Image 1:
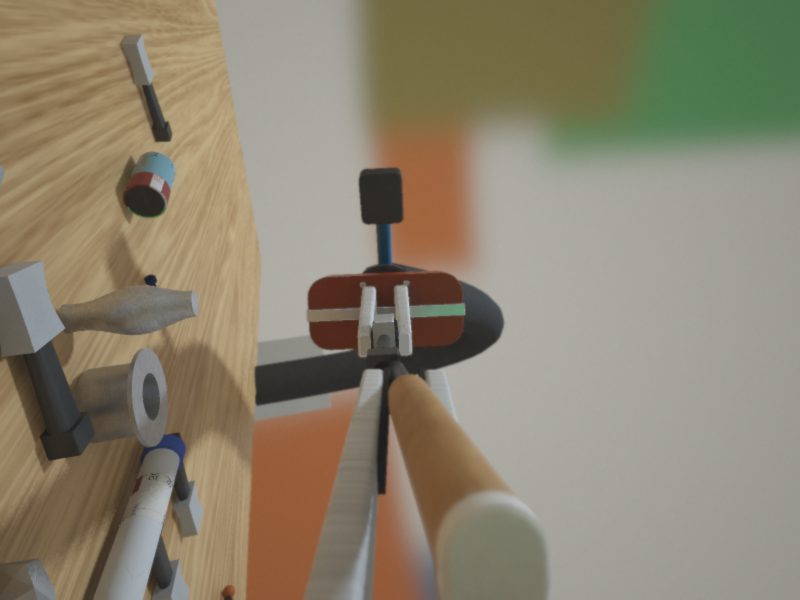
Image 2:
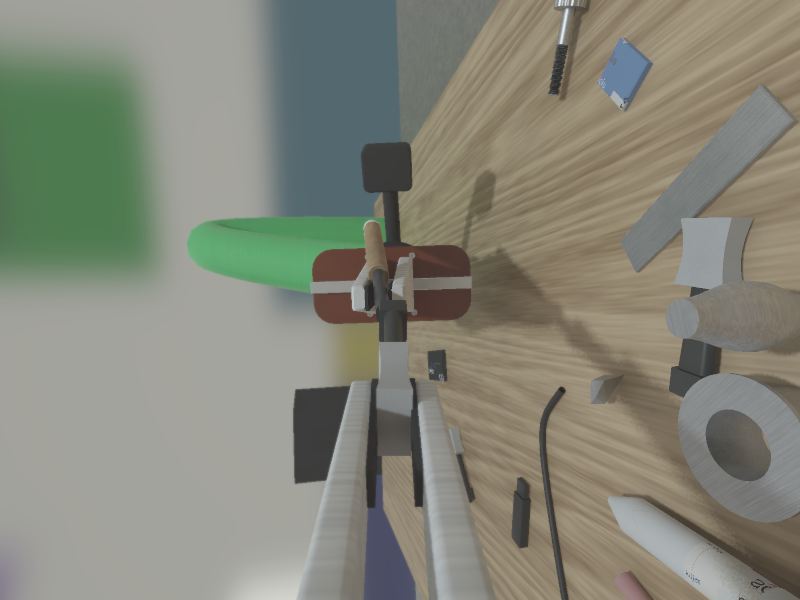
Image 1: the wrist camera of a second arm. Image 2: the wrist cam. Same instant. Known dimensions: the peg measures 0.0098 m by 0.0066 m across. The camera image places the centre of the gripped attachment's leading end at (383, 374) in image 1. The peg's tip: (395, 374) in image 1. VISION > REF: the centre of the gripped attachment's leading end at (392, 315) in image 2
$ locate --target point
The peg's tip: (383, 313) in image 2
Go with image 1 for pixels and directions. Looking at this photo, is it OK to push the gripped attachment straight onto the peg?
Not yet. Tilt the gripped attachment's tail end 4.2° left and 5.3° down in the image, pivoting on its leading end. Move the gripped attachment 4.3 mm right. Then slide it straight on.
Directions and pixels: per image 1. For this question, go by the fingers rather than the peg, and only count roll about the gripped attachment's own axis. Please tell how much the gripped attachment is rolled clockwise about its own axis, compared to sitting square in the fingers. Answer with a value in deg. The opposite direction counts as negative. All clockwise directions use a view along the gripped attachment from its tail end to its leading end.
1.2
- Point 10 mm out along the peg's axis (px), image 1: (393, 369)
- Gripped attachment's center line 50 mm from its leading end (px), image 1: (384, 346)
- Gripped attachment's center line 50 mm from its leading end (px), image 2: (393, 373)
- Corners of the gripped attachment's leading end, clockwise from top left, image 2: (379, 299), (406, 299), (405, 330), (379, 330)
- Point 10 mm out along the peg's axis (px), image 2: (384, 325)
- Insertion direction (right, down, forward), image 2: [-0.10, -0.46, 0.88]
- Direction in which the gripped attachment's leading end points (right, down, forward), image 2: [-0.02, -0.38, 0.92]
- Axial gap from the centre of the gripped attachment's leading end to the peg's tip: 1.2 mm
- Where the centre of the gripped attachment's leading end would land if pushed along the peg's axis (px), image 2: (392, 313)
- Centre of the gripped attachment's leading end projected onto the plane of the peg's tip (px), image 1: (384, 375)
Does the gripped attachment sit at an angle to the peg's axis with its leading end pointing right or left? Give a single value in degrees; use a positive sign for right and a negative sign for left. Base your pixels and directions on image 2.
3.8
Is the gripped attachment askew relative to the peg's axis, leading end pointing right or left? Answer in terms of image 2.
Right
